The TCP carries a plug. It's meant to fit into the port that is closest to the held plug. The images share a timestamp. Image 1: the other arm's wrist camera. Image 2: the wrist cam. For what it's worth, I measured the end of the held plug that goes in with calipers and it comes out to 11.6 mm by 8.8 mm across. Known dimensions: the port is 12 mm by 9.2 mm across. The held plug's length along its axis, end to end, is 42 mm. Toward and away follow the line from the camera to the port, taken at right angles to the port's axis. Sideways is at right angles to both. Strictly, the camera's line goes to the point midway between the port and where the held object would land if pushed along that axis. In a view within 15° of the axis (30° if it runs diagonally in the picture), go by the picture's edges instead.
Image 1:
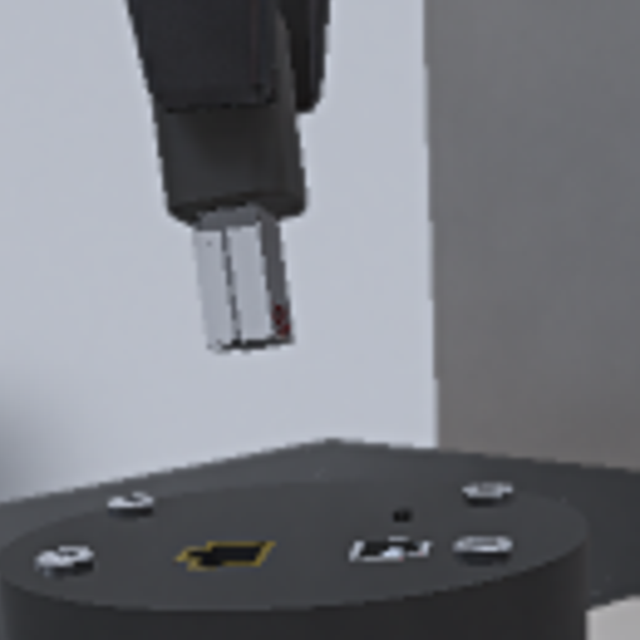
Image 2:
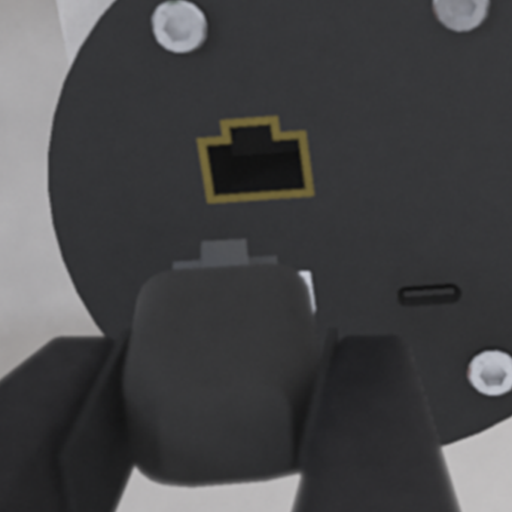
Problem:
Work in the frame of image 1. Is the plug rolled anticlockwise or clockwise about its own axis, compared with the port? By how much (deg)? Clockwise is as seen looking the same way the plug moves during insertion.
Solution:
clockwise, 4.1°
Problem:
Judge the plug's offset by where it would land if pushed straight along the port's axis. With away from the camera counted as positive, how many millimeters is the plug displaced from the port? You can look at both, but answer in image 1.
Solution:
-1.2 mm
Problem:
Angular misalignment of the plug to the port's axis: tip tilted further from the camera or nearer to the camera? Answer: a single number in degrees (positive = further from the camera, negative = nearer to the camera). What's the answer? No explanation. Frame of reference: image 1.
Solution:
-10.8
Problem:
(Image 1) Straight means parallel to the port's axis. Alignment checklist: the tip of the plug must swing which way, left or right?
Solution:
left
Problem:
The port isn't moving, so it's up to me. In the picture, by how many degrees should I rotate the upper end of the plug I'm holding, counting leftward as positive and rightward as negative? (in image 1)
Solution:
-3.6°
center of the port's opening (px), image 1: [232, 554]
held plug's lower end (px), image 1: [257, 344]
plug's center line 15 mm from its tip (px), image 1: [240, 214]
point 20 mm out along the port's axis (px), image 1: [220, 391]
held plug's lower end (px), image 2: [227, 285]
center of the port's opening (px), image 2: [256, 167]
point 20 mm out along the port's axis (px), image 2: [230, 227]
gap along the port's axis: 25.3 mm
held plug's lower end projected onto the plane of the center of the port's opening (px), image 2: [259, 203]
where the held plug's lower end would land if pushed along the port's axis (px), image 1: [271, 553]
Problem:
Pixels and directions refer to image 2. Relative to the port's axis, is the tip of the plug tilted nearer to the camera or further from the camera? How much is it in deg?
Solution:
further, 9.6°
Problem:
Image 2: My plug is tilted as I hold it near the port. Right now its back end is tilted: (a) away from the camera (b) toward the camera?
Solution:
b
